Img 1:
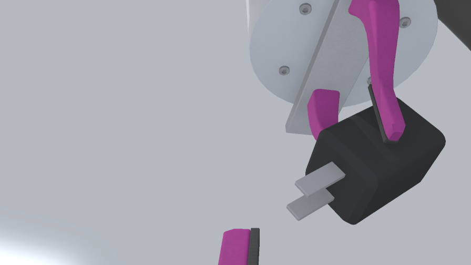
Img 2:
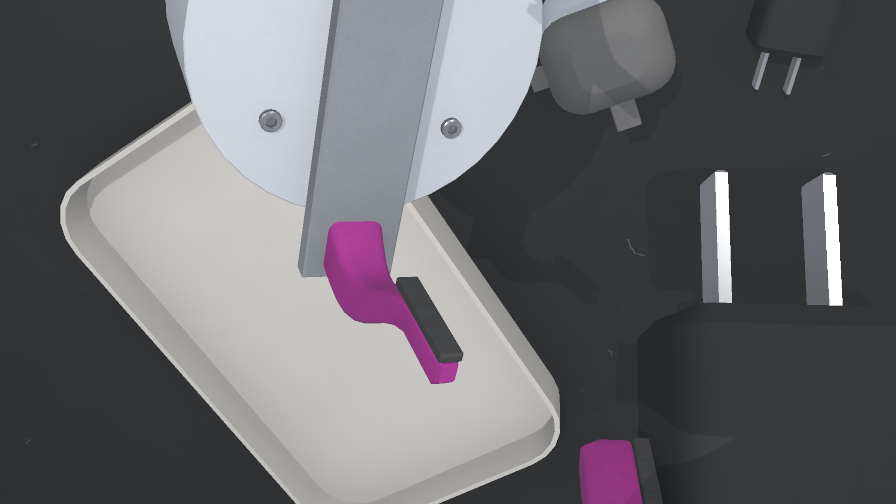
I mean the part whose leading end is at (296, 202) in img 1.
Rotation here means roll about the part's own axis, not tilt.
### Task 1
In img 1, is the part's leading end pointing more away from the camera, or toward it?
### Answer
toward
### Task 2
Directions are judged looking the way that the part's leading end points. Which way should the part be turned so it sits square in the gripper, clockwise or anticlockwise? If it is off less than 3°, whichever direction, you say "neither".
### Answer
anticlockwise
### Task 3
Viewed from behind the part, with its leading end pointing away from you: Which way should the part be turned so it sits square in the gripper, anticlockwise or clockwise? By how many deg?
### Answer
anticlockwise, 5°
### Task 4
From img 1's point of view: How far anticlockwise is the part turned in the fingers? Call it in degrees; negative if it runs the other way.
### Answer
5
